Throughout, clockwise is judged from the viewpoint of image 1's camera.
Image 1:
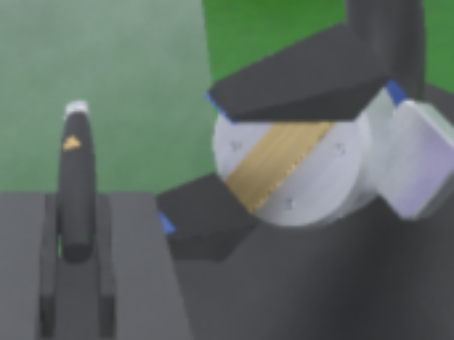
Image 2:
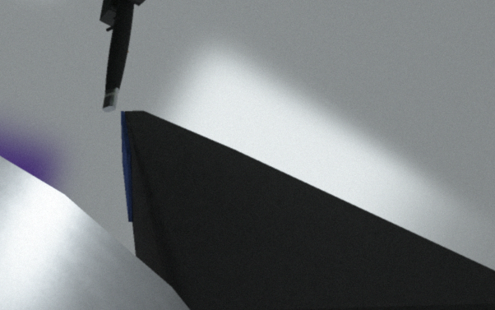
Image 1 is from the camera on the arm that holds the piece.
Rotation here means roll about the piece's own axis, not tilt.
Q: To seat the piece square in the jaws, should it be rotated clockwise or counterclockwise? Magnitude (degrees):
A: clockwise, 18.4°
